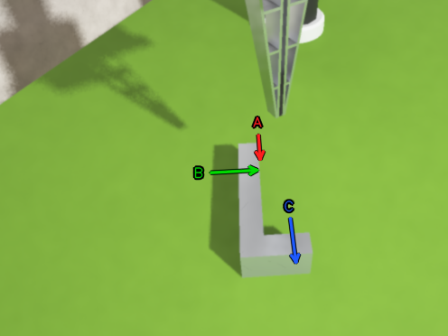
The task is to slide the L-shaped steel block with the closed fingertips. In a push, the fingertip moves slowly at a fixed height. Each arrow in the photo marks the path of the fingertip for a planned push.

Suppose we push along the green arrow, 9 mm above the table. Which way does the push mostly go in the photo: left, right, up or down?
right

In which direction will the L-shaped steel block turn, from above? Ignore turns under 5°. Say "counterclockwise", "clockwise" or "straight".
clockwise
